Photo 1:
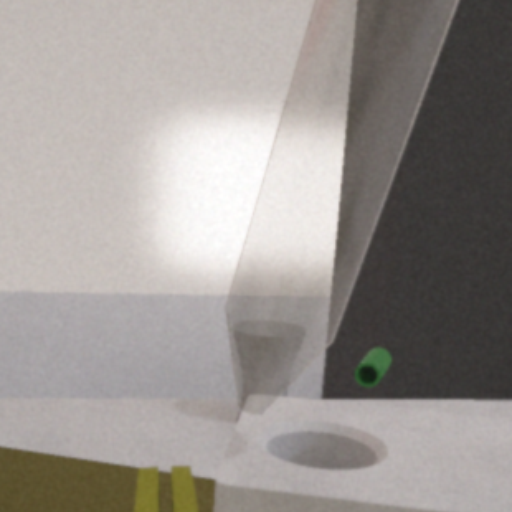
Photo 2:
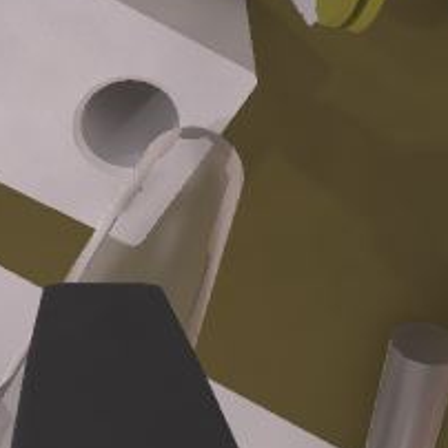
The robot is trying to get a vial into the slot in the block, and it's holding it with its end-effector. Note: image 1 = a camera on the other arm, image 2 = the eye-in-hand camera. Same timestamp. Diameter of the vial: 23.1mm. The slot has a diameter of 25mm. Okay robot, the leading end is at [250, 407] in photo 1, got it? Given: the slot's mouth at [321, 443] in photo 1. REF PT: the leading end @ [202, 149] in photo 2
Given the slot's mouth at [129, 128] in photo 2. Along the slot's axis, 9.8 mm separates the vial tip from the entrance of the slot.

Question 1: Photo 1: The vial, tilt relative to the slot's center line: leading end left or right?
left
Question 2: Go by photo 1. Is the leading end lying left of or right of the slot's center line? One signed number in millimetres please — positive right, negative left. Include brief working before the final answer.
Leading end at [250, 407], slot at [321, 443]
Gap along the axis ≈ 9.8 mm
Pushed straight in, it lands at [248, 449]
Its miss has a component of 73.1 px left
Scale that way ≈ 4.53 px/mm
Offset = 73.1 / 4.53 = 16.1 mm
Final answer: -16.1
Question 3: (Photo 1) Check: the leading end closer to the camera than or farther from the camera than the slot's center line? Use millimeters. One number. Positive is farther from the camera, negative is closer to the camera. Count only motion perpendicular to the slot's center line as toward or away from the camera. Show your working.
Photo 1: leading end at [250, 407], slot at [321, 443]
Photo 2: leading end at [202, 149], slot at [129, 128]
Let g be the gap along the axis, d the offset away from photo 1's camera, and s the offset to the right in photo 1
s ≈ -16.1 mm
In photo 1 it looks 5.8 mm out along the axis: 0.93 g + 0.36 d + 0.02 s = 5.8
In photo 2 it looks 3.7 mm out along the axis: 0.47 g + 0.81 d - 0.35 s = 3.7
Solving: g = 9.7 mm, d = -8.0 mm
Final answer: -8.0
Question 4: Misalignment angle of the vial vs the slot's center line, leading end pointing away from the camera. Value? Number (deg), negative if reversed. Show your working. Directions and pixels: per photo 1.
If it were straight, the vial would be seen about 71° from end-on
It's seen about 65° from end-on
Its back end leans 71 - 65 = 6° closer to the camera, so its leading end points farther from the camera
Final answer: +6
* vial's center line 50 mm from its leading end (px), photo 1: [325, 179]
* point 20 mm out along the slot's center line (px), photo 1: [329, 358]
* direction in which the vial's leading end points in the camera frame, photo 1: [-0.24, 0.89, 0.40]
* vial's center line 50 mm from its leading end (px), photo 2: [169, 223]
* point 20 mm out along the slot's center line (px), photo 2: [125, 168]
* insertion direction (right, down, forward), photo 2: [0.14, -0.60, 0.79]
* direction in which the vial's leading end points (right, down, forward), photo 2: [0.31, -0.41, 0.86]
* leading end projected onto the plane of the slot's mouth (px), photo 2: [202, 130]
